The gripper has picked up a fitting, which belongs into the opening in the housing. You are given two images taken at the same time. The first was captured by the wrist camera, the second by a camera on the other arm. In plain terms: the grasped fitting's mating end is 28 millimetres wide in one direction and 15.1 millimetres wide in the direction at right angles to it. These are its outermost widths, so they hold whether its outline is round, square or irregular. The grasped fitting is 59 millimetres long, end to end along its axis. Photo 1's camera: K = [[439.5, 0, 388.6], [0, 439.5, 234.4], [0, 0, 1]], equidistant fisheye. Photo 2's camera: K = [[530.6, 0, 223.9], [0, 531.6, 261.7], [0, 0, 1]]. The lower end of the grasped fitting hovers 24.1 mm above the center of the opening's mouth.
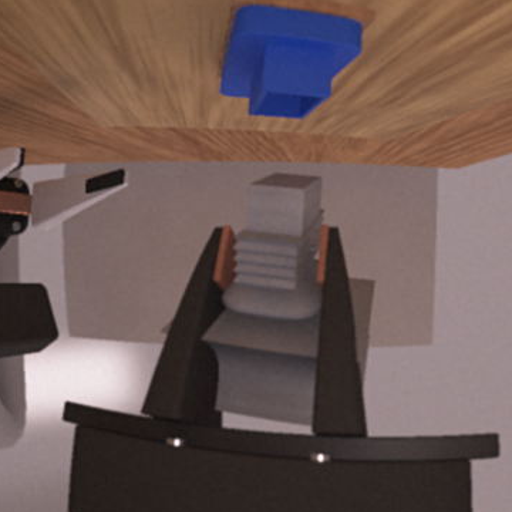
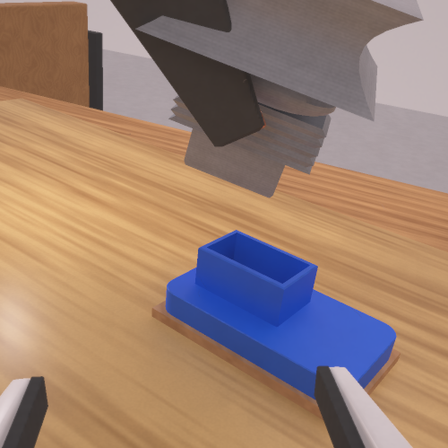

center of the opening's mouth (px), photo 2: [258, 256]
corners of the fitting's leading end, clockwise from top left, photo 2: [199, 147], [277, 178], [269, 198], [185, 164]

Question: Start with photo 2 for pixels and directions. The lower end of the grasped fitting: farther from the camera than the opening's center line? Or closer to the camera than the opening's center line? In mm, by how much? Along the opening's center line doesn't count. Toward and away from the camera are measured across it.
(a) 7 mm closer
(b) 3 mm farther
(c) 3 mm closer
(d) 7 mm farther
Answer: d

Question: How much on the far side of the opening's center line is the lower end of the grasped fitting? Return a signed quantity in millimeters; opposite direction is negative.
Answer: 7

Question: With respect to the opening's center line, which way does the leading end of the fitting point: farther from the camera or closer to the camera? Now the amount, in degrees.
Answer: farther, 6°
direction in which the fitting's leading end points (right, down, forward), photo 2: [-0.28, 0.76, 0.58]
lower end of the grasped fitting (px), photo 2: [232, 171]
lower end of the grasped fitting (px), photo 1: [288, 180]
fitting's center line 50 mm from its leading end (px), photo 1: [282, 340]
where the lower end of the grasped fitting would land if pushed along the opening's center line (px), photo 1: [292, 96]
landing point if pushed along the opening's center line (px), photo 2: [224, 241]
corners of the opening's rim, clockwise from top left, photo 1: [267, 92], [323, 97], [299, 117], [254, 114]

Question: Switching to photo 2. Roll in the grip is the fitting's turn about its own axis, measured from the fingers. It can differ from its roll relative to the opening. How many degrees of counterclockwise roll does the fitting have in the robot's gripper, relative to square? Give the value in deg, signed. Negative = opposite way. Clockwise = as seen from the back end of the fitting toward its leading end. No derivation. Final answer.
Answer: 1
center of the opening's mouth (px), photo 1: [285, 106]
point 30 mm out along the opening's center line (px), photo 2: [272, 165]
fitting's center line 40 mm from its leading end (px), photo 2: [277, 39]

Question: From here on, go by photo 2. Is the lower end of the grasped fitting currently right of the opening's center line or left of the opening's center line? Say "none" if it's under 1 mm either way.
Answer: left

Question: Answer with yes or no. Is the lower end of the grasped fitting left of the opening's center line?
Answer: yes

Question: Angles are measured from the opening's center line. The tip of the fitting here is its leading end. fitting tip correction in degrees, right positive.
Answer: 11

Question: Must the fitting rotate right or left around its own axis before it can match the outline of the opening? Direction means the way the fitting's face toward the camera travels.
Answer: left
